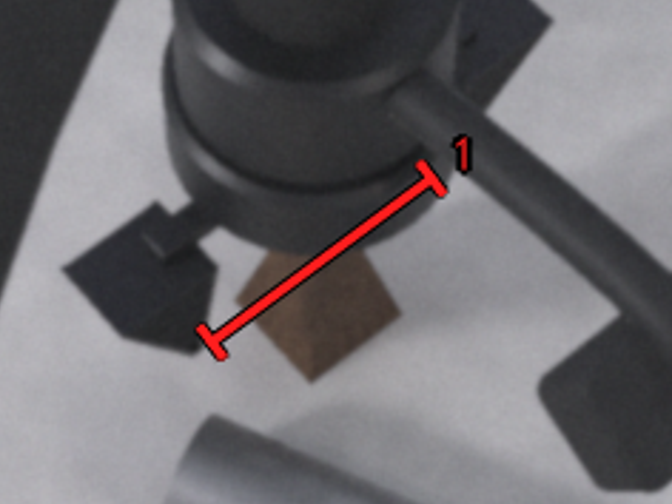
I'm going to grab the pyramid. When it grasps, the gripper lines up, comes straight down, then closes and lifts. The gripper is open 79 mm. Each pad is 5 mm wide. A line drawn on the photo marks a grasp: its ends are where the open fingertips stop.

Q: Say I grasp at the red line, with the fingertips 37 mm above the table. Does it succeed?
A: Yes
